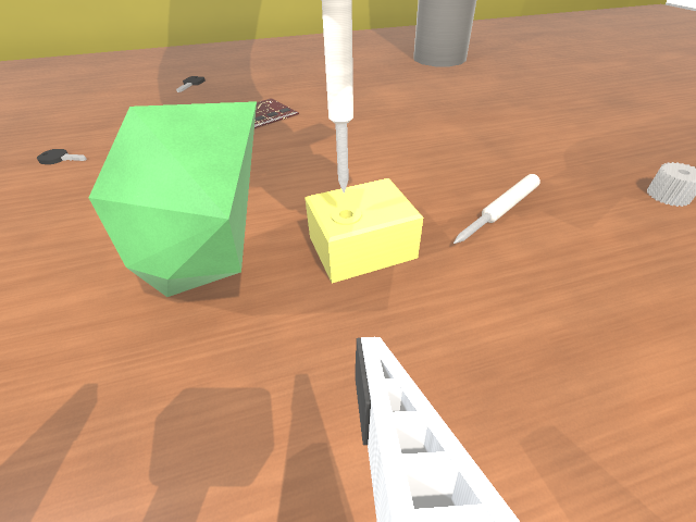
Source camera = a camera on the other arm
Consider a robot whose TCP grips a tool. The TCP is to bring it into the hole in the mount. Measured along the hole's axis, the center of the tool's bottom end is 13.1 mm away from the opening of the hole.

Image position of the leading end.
[343, 192]
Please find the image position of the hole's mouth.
[346, 214]
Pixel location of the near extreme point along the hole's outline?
[346, 218]
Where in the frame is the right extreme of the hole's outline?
[353, 213]
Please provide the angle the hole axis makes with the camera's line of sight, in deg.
54
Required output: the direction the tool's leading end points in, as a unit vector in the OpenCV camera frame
[0.01, 0.74, 0.68]
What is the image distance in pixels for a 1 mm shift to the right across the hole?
1.9
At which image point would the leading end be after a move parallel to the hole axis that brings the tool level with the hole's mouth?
[344, 214]
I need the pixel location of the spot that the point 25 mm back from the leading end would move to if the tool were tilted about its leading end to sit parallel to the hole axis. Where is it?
[341, 145]
